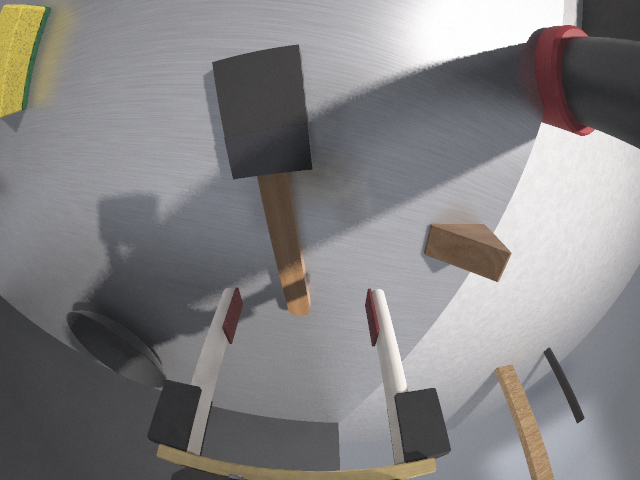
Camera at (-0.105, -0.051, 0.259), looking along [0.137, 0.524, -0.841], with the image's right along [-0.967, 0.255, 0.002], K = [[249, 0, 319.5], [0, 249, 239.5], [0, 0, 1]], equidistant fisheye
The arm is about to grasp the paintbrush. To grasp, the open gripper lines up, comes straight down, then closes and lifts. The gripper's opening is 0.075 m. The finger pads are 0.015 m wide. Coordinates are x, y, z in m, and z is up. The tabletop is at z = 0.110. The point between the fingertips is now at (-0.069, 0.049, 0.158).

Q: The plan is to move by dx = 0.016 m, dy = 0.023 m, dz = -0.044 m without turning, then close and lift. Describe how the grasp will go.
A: It's held firmly, and lifts cleanly.

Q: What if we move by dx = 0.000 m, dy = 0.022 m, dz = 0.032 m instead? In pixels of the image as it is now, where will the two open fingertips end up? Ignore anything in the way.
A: (246, 359) and (377, 360)

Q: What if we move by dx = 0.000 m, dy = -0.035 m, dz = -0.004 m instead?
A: (216, 244) and (355, 244)

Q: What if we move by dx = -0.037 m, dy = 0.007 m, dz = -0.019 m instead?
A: (303, 273) and (416, 271)

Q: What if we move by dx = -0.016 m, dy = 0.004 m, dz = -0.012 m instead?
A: (270, 283) and (388, 282)

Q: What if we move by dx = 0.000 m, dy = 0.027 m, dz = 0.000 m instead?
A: (259, 323) and (371, 323)

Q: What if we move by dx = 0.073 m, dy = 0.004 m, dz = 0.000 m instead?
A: (162, 310) and (256, 319)

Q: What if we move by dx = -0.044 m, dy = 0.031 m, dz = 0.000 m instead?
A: (324, 317) and (434, 311)

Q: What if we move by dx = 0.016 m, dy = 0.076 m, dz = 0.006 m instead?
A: (265, 366) and (358, 367)
